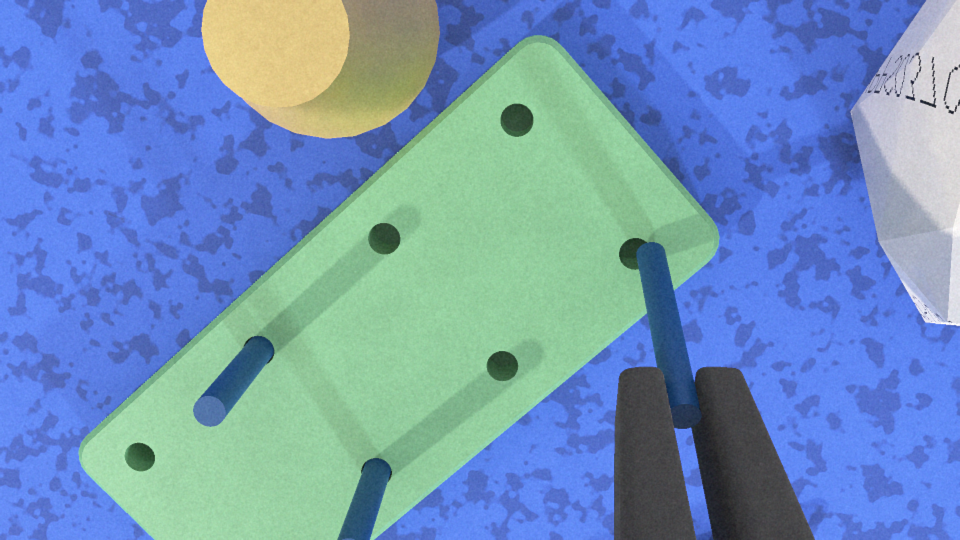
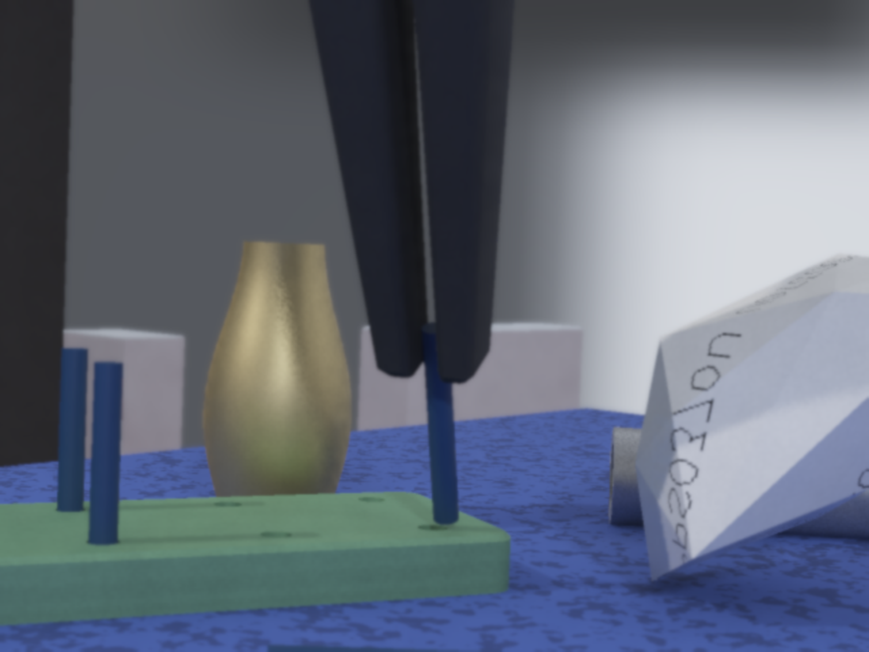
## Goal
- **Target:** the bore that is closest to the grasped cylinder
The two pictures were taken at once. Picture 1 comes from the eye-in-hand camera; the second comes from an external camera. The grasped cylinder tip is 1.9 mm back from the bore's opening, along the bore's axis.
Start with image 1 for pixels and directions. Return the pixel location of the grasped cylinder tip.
[650, 253]
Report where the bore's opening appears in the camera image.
[635, 253]
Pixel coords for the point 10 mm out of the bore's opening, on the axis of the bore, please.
[641, 267]
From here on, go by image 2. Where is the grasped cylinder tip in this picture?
[446, 517]
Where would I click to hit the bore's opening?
[432, 527]
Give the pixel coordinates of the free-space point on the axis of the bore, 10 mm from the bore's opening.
[435, 471]
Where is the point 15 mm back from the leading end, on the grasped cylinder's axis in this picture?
[442, 444]
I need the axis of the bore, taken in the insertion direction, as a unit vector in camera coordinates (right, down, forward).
[-0.04, 1.00, 0.05]
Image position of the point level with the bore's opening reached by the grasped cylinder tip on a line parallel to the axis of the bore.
[445, 528]
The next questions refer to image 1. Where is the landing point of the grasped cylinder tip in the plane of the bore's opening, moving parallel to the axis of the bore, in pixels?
[649, 251]
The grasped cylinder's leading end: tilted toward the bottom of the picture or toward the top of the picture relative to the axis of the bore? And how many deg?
23.2° up
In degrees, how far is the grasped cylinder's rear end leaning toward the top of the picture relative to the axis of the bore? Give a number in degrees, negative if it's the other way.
-23.2
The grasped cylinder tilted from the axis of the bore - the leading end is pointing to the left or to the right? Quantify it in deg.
1.8° left
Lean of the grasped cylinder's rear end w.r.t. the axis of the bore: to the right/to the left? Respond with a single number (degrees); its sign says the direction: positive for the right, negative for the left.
1.8
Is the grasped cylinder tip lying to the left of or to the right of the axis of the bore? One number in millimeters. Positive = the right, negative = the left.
2.3
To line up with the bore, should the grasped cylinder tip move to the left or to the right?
left
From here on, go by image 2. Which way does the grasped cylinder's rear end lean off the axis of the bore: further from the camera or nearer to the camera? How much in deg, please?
22.8° nearer
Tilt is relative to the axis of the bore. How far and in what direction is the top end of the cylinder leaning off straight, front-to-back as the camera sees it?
22.8° toward the camera
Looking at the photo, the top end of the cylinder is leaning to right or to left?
left
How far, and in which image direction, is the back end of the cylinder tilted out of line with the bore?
4.9° to the left
